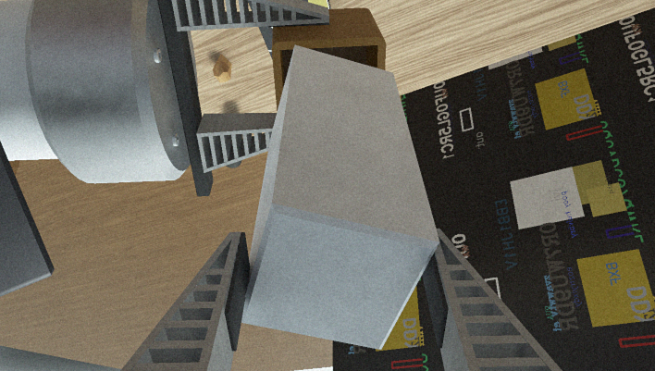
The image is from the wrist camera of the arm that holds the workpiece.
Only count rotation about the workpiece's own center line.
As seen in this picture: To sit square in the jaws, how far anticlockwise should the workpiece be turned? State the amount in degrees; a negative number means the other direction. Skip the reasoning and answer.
+18
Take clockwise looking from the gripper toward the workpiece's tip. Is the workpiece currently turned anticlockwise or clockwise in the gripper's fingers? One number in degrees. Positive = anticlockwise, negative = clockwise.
-18
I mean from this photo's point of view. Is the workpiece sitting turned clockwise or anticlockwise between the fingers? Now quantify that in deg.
Clockwise, 18°
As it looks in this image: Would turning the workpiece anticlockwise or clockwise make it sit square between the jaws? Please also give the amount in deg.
Anticlockwise, 18°
